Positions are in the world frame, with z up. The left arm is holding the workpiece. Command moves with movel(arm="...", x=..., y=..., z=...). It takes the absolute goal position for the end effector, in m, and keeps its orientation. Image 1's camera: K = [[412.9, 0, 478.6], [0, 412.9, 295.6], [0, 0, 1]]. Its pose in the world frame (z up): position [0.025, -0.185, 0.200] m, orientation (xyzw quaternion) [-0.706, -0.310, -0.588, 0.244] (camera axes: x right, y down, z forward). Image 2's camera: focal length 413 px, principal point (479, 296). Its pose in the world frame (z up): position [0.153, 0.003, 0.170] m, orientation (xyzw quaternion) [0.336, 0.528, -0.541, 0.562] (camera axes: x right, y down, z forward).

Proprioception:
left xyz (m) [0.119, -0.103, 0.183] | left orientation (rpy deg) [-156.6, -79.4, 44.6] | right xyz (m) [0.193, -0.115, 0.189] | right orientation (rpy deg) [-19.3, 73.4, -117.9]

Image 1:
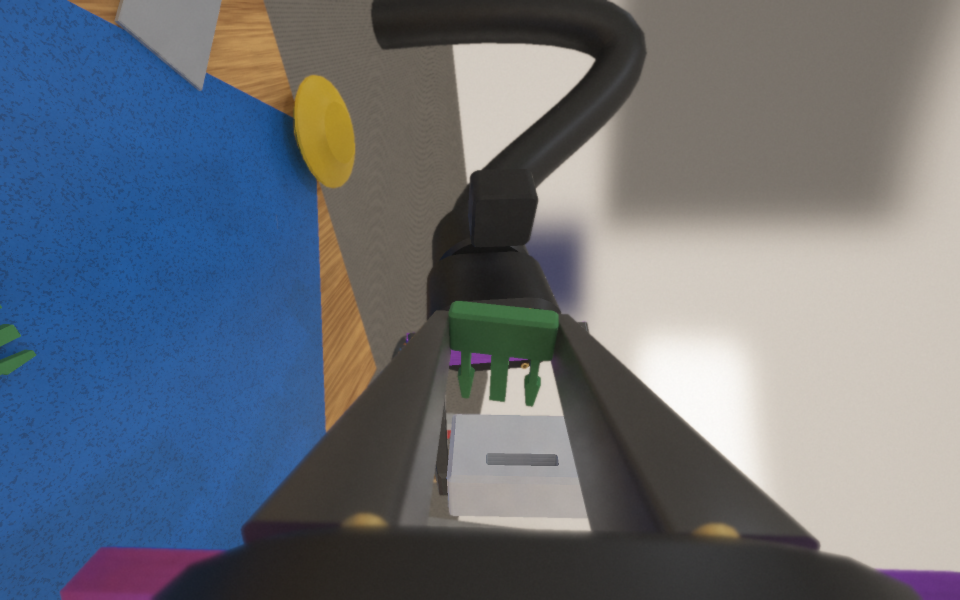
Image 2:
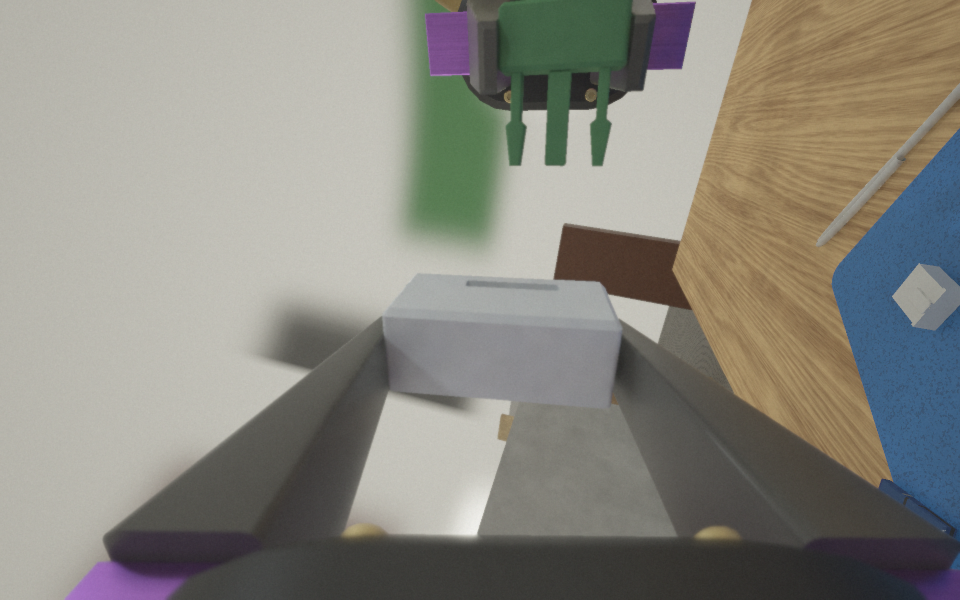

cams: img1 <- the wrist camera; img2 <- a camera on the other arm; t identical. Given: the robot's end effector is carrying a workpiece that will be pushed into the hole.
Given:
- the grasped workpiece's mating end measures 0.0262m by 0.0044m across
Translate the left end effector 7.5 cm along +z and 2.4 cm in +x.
movel(arm="left", x=0.143, y=-0.103, z=0.258)
